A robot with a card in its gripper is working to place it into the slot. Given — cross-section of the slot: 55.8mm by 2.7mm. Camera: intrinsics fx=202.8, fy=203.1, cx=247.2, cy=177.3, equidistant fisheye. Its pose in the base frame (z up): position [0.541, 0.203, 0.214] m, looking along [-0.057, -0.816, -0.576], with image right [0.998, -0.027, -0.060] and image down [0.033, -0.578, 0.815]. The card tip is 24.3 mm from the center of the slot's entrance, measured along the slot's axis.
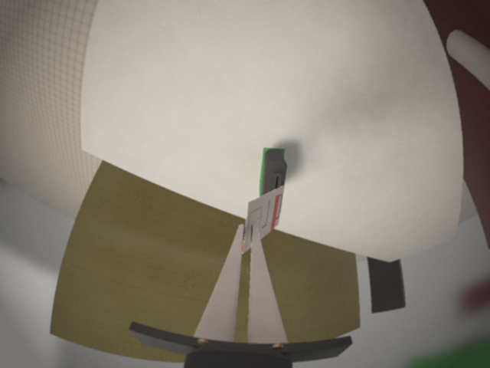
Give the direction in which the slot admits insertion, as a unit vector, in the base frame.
[-0.02, -0.52, -0.85]
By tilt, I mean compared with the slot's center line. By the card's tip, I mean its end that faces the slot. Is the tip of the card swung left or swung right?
It's swung right.
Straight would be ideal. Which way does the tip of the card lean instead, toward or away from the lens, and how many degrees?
Away from the lens, 20°
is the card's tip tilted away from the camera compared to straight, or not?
yes
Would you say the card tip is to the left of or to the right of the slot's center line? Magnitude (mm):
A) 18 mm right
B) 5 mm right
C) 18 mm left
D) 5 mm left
B
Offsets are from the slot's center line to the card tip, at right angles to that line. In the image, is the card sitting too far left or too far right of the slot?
Right
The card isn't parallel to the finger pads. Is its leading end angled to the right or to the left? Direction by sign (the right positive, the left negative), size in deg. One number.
+30
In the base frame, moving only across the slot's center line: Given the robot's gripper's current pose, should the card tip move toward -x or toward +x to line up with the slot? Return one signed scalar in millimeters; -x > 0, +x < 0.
+6
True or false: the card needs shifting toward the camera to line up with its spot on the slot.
True
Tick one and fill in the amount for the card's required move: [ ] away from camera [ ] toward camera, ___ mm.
Toward camera, 3 mm
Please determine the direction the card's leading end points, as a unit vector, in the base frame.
[0.47, -0.61, -0.63]
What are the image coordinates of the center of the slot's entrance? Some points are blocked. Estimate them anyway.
(275, 195)
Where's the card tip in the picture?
(281, 205)
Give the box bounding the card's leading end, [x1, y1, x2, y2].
[278, 186, 284, 223]
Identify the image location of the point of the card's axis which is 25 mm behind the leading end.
(273, 211)
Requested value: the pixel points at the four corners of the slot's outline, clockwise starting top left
(276, 176), (278, 176), (274, 212), (272, 212)
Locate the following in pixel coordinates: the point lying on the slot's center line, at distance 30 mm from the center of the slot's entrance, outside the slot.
(277, 206)
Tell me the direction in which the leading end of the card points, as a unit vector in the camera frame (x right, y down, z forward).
[0.53, -0.15, 0.84]
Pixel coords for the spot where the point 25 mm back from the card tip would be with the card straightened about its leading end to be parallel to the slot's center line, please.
(283, 216)
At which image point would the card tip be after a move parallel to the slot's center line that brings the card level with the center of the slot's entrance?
(279, 196)
